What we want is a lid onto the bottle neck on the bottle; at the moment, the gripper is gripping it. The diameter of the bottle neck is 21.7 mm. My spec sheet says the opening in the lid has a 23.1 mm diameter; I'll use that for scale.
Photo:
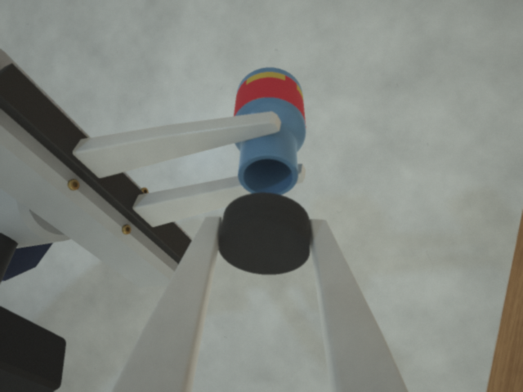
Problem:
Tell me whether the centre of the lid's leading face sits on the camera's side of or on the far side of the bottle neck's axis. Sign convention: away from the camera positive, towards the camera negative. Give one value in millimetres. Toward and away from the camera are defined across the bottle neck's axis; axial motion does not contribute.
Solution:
+0.6
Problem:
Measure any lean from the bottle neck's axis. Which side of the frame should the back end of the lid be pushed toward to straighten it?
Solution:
Right
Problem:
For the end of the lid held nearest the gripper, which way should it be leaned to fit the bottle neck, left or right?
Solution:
right
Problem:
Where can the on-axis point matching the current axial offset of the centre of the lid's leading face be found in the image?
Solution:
(267, 220)
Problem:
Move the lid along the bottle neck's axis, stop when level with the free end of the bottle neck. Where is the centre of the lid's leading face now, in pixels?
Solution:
(267, 178)
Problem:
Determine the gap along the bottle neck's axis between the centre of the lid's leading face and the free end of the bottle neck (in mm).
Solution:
19.7
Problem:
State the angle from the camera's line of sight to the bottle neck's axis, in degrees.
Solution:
44
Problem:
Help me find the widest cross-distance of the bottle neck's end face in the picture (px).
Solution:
58
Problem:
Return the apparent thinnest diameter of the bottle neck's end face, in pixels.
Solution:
41
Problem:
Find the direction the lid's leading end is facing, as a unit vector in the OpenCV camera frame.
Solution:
[0.08, -0.73, 0.68]
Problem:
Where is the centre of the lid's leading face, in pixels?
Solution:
(266, 221)
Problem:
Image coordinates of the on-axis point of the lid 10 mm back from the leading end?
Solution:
(263, 247)
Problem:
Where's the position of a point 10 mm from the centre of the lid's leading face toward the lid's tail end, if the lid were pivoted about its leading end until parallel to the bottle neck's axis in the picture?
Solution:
(265, 247)
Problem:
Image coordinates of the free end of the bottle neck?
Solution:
(267, 177)
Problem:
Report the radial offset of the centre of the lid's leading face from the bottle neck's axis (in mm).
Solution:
0.6
